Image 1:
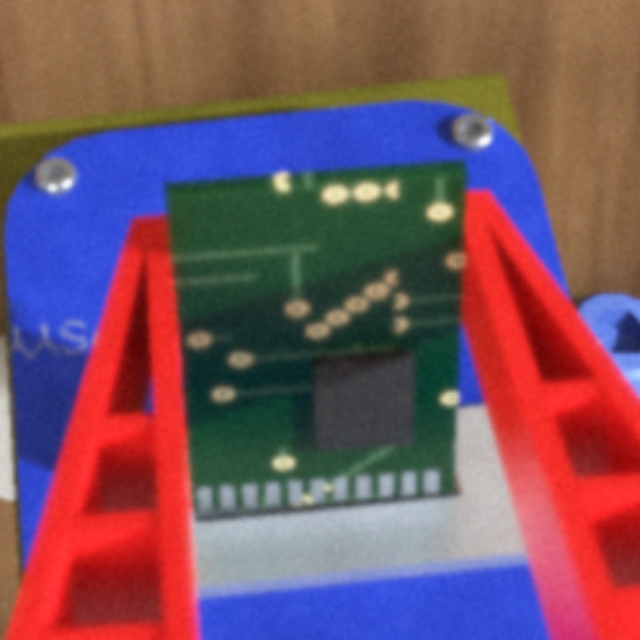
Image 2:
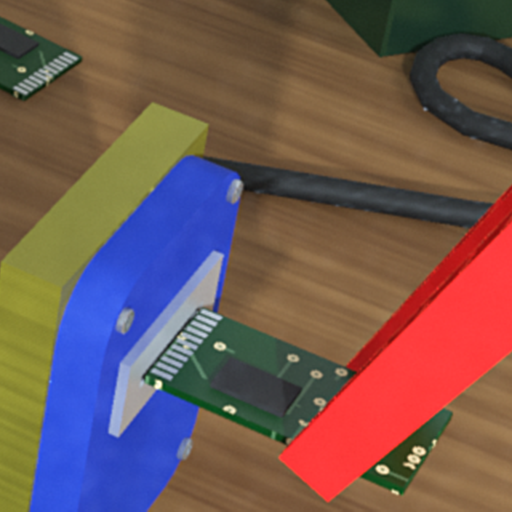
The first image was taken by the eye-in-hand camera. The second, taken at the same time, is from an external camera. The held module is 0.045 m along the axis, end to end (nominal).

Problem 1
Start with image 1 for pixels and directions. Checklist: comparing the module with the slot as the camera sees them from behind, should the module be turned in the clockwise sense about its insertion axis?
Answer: No
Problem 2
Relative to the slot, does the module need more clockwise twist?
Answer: No.
